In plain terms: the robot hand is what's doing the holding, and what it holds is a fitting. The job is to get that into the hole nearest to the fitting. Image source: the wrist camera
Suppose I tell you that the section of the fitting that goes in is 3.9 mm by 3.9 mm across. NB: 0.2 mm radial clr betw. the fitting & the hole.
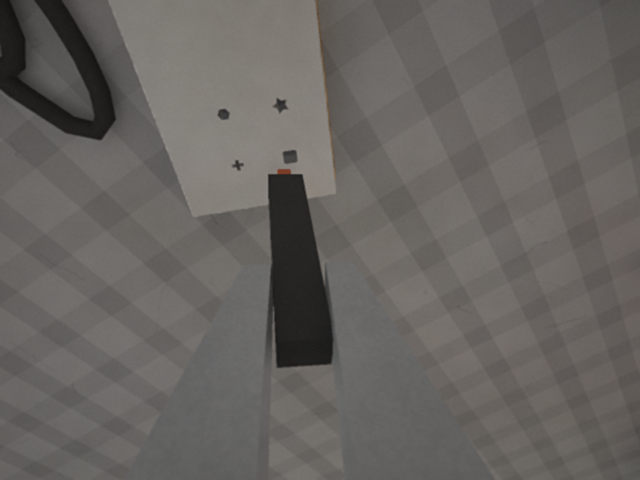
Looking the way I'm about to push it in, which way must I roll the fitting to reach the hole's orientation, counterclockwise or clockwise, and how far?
Counterclockwise, 11°.

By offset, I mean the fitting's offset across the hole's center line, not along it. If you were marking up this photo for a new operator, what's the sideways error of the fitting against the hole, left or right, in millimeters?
Left, 2.4 mm

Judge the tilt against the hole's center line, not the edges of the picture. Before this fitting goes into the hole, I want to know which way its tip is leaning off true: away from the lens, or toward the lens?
Away from the lens

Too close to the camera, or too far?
Too far.
